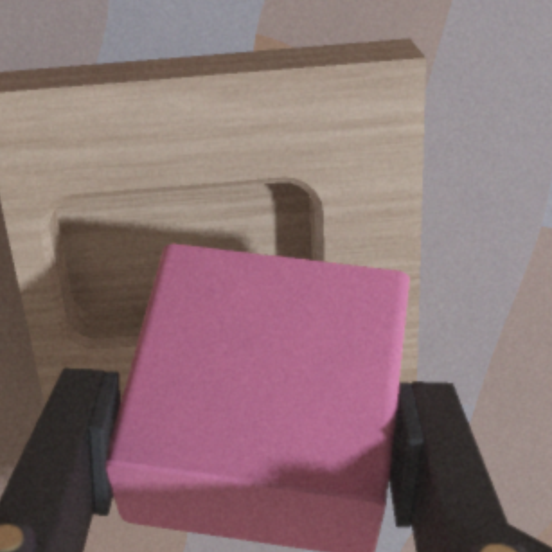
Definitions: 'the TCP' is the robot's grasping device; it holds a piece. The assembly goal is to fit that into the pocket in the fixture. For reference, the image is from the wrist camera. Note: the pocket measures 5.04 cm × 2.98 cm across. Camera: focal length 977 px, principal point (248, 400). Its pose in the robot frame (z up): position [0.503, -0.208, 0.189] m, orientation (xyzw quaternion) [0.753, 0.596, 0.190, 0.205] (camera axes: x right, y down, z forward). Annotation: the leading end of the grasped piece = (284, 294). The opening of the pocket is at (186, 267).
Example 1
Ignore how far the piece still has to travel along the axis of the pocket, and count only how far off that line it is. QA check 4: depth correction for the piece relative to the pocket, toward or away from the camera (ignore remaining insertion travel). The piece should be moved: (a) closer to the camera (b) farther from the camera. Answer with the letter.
b
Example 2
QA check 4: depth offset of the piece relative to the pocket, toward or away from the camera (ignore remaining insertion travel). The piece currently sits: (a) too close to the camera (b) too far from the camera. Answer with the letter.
a
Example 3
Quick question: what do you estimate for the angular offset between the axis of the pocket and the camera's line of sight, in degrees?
25 degrees
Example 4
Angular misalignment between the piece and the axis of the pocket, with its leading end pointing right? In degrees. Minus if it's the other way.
13
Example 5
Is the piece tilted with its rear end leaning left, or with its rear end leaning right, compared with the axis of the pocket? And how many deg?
Left, 13 degrees
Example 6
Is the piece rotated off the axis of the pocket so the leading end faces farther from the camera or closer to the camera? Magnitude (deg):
Closer, 26 degrees
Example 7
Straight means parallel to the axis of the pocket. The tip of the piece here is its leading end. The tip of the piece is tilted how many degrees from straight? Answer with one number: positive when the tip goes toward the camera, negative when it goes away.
+26°
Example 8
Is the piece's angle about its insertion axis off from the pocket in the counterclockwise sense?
No.
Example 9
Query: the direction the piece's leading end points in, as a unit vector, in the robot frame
[-0.38, 0.29, -0.88]
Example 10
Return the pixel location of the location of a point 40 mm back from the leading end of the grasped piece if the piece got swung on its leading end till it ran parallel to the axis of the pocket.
(304, 417)
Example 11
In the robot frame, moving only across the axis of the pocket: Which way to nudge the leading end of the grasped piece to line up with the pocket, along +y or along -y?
-y
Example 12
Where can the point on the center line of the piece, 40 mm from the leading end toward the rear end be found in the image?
(247, 494)
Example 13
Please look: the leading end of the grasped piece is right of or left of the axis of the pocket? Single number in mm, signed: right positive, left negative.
17.8
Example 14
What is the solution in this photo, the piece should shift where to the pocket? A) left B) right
A
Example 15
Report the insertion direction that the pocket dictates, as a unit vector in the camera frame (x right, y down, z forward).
[-0.04, -0.54, 0.84]
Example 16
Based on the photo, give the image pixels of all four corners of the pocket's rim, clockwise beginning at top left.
(42, 204), (314, 182), (319, 324), (69, 344)
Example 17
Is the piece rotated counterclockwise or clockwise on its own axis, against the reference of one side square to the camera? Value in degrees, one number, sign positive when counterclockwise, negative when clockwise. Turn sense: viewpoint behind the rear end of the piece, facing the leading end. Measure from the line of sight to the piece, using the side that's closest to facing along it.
6
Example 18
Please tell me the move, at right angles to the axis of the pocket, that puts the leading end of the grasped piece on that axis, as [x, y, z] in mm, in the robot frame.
[-2.2, -17.6, 0.0]
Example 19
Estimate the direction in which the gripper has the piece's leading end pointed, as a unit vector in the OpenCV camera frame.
[0.17, -0.84, 0.51]
